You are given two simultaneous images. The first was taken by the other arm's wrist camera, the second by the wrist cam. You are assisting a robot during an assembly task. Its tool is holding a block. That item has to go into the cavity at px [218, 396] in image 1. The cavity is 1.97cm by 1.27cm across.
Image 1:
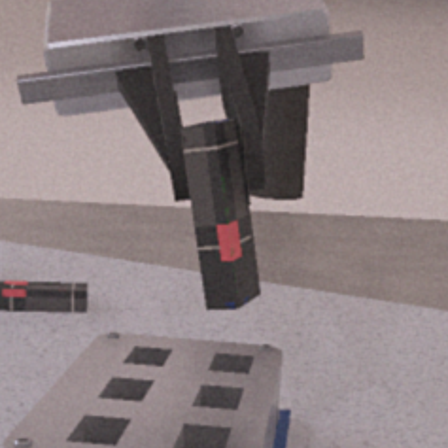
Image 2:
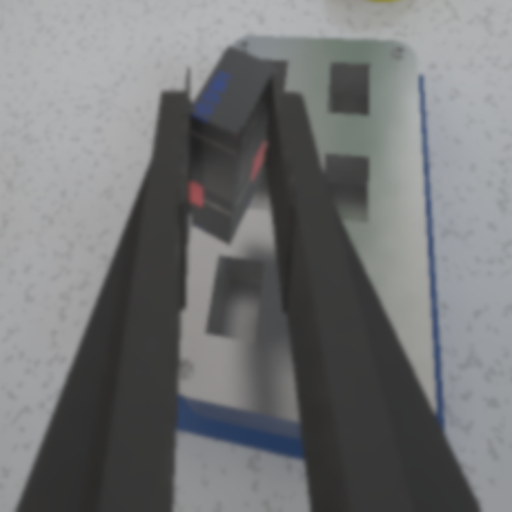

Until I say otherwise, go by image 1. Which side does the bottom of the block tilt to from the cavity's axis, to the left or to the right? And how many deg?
Right, 11°

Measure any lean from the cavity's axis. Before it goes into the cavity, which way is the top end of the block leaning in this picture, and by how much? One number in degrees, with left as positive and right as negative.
11°

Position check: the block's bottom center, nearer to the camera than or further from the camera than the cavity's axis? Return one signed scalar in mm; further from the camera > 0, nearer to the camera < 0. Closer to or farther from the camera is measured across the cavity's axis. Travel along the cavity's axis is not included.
19.3

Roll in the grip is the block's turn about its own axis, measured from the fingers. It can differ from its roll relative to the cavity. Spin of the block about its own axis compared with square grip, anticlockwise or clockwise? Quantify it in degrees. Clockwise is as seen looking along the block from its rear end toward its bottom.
Clockwise, 27°

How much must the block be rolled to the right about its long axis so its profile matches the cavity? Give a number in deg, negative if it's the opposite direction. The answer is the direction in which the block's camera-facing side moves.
17

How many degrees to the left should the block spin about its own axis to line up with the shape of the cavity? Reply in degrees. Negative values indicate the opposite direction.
-17

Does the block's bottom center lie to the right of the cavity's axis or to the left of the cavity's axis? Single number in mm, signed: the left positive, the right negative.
-2.9

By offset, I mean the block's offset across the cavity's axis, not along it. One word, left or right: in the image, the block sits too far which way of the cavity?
right
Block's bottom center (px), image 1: (234, 302)
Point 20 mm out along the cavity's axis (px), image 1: (222, 328)
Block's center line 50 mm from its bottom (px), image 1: (210, 131)
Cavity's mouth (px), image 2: (252, 176)
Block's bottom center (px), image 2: (226, 204)
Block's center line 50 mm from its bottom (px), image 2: (232, 95)
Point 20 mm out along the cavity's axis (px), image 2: (243, 141)
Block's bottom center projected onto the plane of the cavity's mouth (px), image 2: (239, 242)
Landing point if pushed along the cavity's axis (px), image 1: (230, 376)

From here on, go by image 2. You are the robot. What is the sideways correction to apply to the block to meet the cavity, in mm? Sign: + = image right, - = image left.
+9.2 mm
